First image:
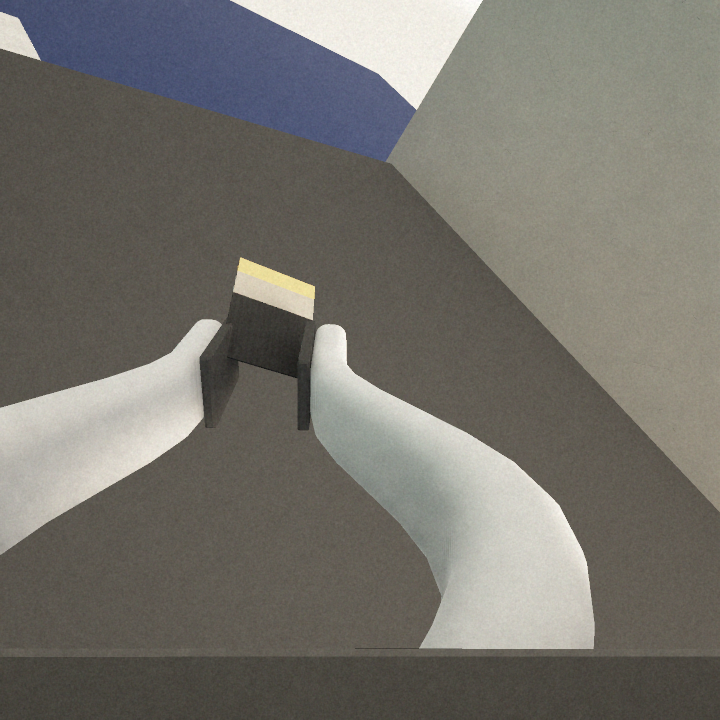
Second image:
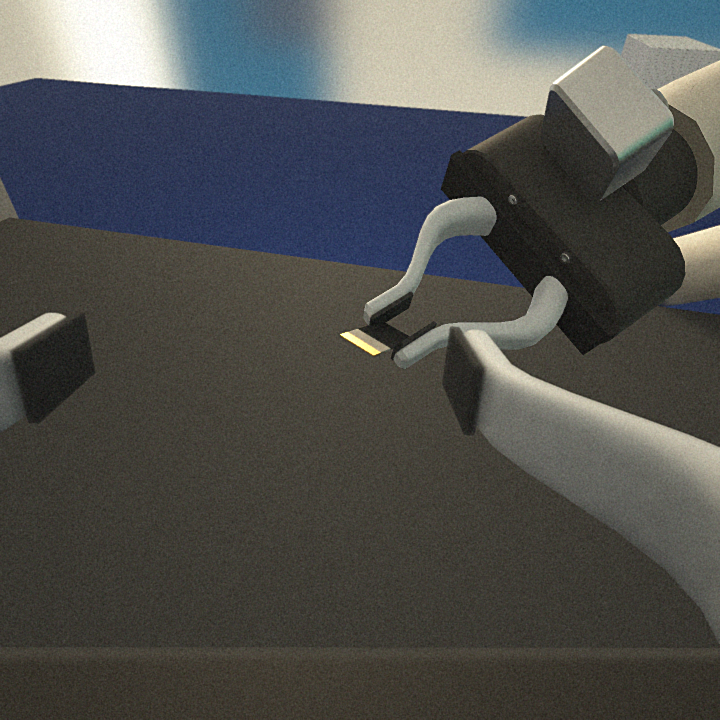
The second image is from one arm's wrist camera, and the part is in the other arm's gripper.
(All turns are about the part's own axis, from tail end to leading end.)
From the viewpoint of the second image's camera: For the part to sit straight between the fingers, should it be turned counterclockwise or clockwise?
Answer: Clockwise

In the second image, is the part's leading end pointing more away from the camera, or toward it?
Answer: Toward

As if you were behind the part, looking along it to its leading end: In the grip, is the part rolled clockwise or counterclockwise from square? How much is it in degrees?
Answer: 27° clockwise

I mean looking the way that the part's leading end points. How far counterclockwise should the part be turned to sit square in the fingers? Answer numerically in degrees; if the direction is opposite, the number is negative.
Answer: 27
